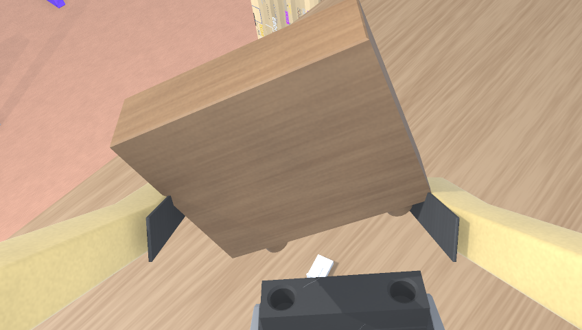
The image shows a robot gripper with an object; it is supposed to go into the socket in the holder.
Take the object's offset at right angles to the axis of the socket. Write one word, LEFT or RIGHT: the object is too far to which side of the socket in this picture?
LEFT
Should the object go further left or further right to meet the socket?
right
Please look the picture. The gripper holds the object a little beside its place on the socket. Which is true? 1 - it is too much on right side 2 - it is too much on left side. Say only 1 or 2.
2
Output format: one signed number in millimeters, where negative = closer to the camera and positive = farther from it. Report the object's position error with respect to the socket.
6.9
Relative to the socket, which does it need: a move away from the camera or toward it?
toward
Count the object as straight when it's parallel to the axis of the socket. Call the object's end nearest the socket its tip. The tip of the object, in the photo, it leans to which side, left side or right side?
right
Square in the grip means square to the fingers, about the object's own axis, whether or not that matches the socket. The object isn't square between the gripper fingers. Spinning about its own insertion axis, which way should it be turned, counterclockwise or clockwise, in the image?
clockwise
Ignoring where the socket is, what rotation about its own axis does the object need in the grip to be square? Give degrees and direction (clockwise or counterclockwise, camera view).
2° clockwise
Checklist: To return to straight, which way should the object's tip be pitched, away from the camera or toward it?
The tip should be pitched 9° toward the camera.
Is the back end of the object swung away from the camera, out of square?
No
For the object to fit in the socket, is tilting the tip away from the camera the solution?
No
